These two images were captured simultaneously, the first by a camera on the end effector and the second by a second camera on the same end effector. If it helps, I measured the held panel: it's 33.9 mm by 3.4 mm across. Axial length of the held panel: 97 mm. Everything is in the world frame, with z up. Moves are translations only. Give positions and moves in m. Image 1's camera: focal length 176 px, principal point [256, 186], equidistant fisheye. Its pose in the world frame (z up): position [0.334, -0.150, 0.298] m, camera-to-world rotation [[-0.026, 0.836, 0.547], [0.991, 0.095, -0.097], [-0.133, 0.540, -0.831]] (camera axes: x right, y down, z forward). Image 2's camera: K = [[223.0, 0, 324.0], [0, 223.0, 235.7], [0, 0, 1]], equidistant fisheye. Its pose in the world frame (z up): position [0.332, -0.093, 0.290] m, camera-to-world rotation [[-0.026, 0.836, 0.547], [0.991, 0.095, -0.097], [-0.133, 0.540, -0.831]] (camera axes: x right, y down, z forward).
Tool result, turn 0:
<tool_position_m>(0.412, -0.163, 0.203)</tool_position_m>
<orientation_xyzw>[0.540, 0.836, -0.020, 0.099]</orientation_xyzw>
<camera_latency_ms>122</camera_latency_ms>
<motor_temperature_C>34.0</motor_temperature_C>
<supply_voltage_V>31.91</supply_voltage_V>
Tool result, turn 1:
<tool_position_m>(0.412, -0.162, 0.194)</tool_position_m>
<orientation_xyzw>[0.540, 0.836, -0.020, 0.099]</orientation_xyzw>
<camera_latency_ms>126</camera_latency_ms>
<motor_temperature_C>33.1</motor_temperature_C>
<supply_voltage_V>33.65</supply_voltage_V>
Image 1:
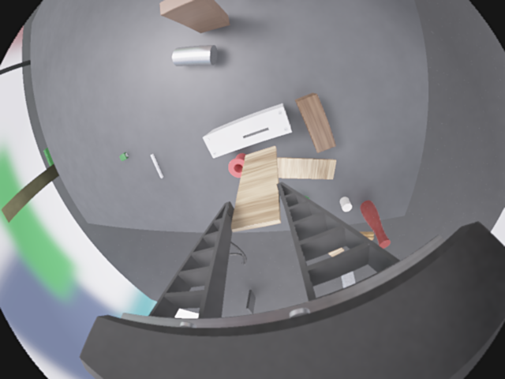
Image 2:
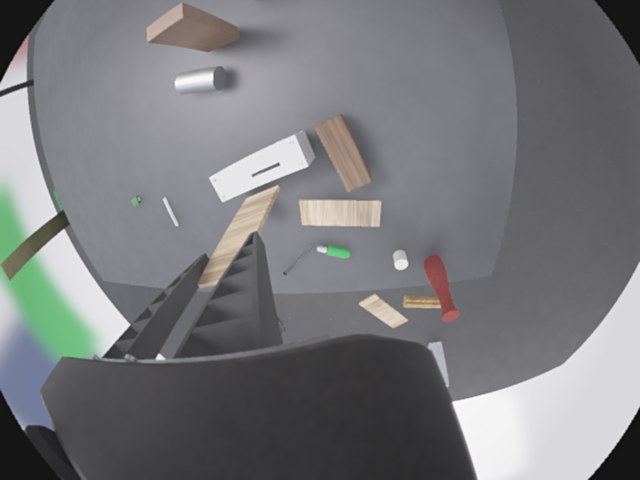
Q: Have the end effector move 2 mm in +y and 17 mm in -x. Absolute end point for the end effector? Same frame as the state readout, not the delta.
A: (0.395, -0.160, 0.194)
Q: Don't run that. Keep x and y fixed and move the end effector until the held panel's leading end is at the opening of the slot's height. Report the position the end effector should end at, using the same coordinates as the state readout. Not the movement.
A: (0.412, -0.162, 0.159)
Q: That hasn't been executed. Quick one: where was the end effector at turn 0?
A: (0.412, -0.163, 0.203)
